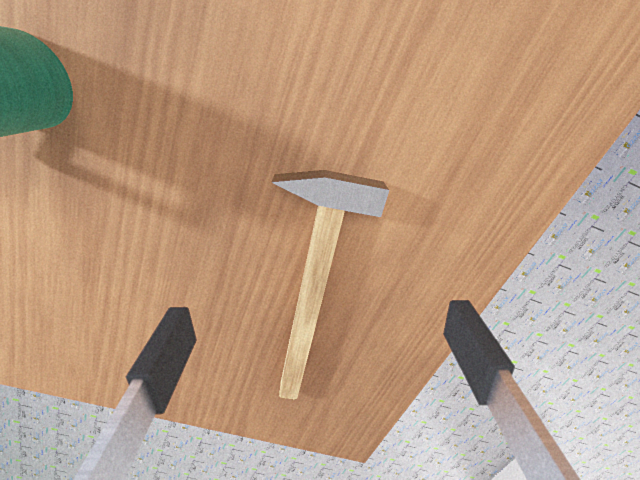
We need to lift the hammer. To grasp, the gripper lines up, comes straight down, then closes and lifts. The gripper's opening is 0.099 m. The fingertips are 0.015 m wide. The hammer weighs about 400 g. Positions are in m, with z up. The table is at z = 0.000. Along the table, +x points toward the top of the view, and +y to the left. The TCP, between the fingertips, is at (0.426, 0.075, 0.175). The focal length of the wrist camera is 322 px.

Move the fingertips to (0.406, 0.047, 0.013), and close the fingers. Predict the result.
It's held firmly, and lifts cleanly.

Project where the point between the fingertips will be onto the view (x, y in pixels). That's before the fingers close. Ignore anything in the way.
(348, 212)

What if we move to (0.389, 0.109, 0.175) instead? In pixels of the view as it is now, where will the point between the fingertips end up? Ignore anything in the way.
(242, 386)

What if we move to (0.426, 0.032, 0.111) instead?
(392, 244)
